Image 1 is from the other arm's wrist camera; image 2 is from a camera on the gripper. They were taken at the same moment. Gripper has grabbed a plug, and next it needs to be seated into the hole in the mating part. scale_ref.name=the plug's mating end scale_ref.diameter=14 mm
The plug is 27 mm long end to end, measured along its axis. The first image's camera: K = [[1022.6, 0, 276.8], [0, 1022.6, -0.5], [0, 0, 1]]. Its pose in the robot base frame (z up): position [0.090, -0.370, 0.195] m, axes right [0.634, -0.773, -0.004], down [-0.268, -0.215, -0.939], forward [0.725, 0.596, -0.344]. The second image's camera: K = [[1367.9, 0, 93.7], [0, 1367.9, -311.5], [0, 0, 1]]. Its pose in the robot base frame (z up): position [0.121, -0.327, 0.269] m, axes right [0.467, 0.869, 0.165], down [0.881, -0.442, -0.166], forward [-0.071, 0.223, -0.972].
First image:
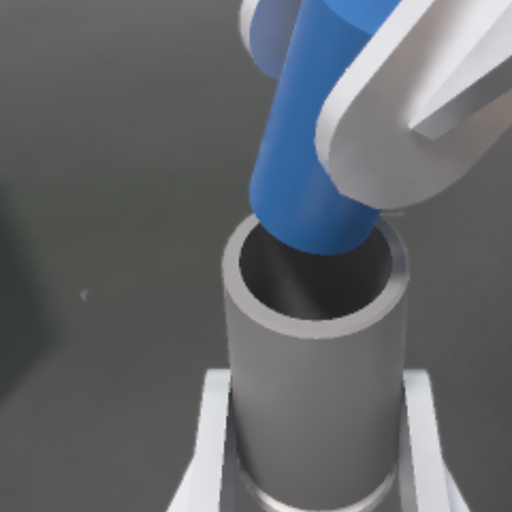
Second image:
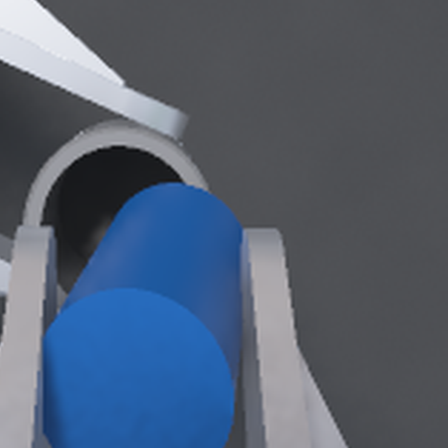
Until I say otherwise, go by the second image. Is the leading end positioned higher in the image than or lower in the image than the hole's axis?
Lower

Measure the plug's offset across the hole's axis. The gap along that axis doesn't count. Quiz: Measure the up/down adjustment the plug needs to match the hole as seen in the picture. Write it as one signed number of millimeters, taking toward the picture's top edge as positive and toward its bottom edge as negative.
+2.0 mm

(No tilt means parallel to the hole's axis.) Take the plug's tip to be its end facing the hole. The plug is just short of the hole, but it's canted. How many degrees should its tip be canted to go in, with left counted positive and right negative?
+8°

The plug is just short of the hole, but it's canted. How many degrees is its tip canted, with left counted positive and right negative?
-8°

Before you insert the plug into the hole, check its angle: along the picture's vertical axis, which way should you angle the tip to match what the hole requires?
Down

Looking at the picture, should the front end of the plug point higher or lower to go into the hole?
lower

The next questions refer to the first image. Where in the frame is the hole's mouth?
x=315, y=258

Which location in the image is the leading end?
x=312, y=202

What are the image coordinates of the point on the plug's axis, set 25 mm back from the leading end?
x=386, y=10

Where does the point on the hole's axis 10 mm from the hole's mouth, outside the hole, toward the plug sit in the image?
x=314, y=183

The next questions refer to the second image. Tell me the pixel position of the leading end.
x=177, y=255

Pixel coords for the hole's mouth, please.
x=119, y=229

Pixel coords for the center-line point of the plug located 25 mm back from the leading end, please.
x=136, y=379

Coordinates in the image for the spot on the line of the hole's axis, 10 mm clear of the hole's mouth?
x=117, y=241

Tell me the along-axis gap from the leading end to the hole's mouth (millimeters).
1.9 mm

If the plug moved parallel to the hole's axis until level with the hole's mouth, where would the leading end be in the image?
x=177, y=253

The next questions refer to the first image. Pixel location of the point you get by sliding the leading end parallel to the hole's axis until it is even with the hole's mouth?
x=312, y=216
